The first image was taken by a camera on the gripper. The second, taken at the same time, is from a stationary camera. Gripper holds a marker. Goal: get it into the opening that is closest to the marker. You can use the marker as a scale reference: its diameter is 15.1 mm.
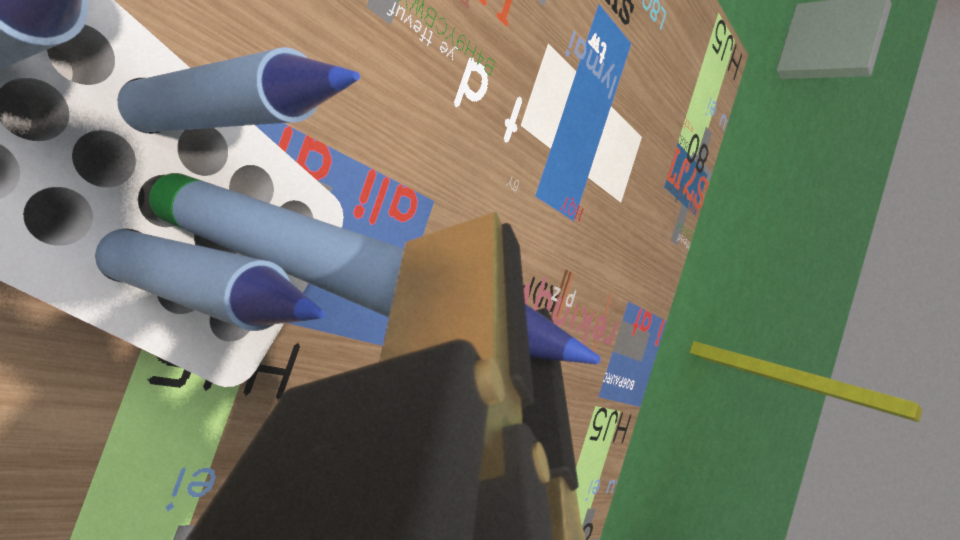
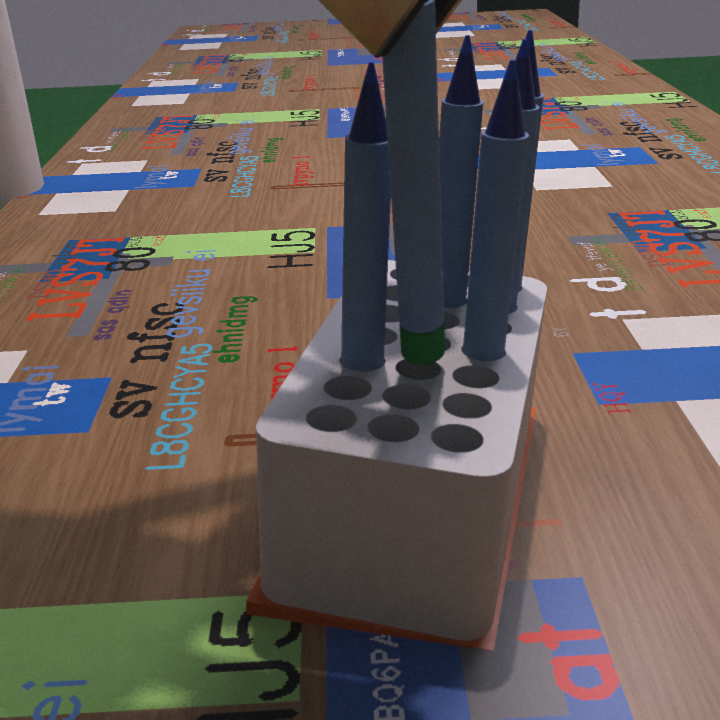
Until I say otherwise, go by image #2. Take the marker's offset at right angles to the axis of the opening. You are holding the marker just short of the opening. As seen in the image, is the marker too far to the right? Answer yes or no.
Yes
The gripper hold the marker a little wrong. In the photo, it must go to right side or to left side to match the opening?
Left side
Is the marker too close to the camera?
No.
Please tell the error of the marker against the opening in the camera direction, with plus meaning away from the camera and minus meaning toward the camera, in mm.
+1 mm
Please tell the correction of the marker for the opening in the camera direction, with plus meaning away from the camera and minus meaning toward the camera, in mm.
-1 mm
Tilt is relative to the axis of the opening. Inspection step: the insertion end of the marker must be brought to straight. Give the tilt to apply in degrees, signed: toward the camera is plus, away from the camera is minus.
10°
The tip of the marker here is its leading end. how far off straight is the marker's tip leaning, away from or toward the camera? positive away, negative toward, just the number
+10°
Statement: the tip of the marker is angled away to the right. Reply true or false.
true
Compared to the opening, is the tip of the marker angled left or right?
Right.
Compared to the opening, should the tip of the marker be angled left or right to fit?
Left.
